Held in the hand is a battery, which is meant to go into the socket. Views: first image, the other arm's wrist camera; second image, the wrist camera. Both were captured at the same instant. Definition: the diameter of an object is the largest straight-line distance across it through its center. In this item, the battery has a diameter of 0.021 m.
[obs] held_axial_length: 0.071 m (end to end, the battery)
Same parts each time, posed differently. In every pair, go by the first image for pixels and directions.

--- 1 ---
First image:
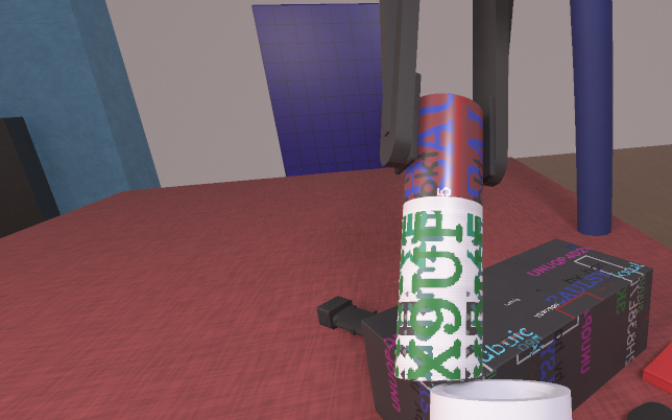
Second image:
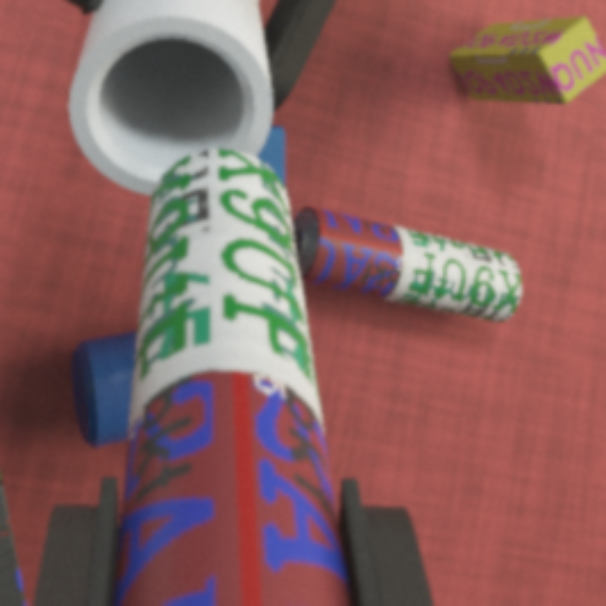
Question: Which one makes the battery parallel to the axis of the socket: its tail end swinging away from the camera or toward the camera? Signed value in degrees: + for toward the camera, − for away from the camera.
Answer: 0
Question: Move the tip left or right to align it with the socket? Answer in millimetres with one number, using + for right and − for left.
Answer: 14
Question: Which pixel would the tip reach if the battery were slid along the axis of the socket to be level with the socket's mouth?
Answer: (438,382)

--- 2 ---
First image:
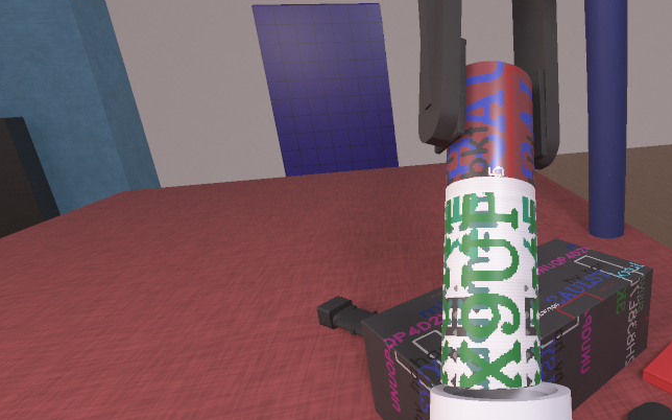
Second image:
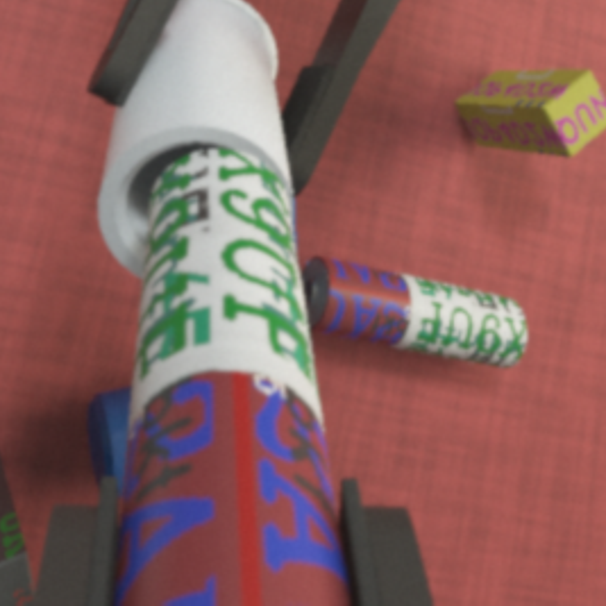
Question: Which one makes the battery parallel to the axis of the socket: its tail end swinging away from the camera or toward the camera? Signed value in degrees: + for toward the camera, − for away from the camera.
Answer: 0
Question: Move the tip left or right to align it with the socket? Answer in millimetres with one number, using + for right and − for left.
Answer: 2
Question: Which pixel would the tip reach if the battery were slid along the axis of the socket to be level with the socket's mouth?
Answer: (490,391)

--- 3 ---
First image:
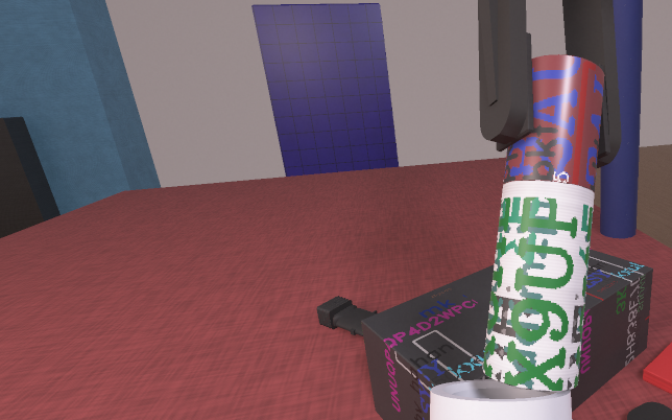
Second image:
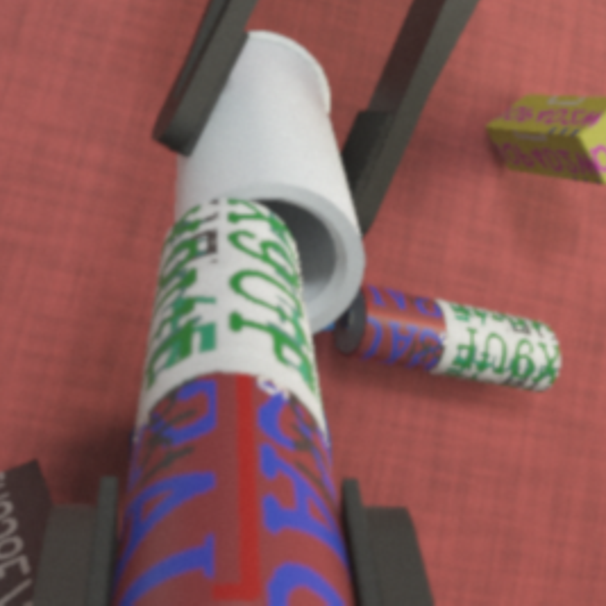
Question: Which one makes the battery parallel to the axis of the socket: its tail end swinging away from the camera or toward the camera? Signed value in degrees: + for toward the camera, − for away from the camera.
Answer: -8
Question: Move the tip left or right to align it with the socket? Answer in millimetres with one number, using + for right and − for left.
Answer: -6
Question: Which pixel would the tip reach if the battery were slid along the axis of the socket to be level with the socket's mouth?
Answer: (529,387)
